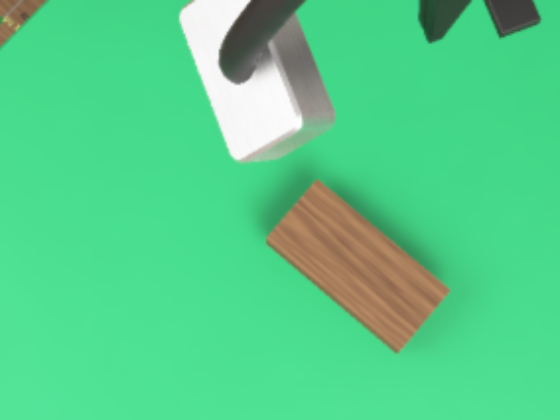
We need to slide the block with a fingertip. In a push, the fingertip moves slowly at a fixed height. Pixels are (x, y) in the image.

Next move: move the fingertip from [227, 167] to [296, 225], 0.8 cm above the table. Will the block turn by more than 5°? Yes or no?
No
